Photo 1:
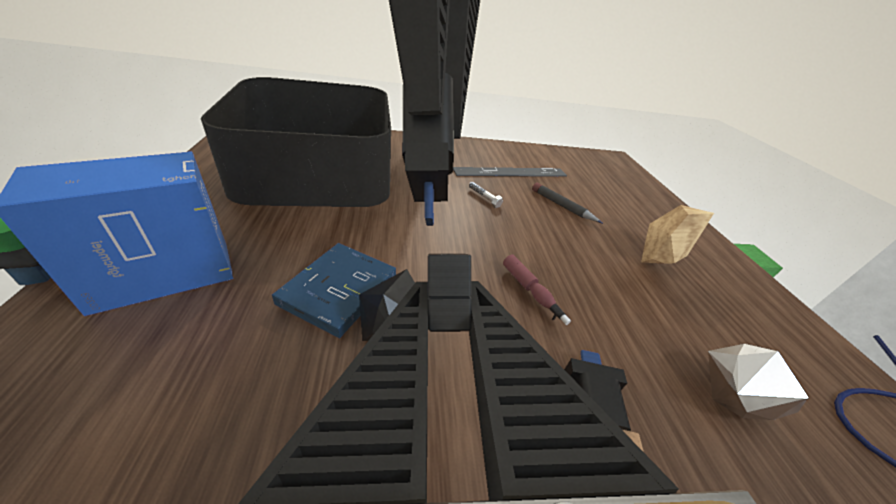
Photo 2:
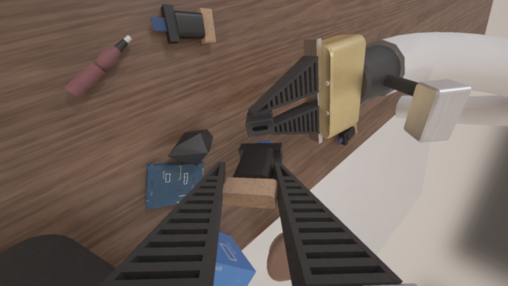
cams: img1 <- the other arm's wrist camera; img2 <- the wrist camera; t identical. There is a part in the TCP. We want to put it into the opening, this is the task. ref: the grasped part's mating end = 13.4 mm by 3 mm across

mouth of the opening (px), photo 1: [447, 254]
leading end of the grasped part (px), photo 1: [429, 222]
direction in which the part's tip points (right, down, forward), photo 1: [0.01, 0.99, -0.16]
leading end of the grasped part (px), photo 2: [264, 141]
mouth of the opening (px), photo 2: [260, 128]
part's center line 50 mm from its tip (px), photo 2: [252, 180]
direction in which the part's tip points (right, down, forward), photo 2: [0.22, -0.56, 0.80]
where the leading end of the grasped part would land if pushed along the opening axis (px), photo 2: [264, 134]
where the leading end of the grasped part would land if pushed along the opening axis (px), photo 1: [429, 254]

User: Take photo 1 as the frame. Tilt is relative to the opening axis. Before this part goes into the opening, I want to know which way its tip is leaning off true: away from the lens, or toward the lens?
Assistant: Toward the lens

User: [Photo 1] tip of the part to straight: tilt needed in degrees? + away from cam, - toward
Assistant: +10°

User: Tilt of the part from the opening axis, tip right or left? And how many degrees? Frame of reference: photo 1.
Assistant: 0°

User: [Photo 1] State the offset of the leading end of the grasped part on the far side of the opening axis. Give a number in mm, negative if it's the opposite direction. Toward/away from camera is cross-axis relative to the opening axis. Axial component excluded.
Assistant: -3.5

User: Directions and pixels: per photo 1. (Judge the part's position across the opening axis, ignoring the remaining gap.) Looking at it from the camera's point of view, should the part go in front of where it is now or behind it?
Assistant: behind

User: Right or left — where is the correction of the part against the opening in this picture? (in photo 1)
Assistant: Right

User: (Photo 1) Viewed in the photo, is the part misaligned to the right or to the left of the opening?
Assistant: Left

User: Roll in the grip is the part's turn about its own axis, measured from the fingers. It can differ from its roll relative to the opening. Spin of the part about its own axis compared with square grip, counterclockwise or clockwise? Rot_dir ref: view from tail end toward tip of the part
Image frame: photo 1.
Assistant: counterclockwise

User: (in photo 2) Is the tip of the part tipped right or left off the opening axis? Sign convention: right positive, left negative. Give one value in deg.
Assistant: 10

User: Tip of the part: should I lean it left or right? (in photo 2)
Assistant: Left.

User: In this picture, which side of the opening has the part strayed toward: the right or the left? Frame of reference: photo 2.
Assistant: It has strayed toward the right.

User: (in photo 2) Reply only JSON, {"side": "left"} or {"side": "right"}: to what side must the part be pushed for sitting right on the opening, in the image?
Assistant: {"side": "left"}
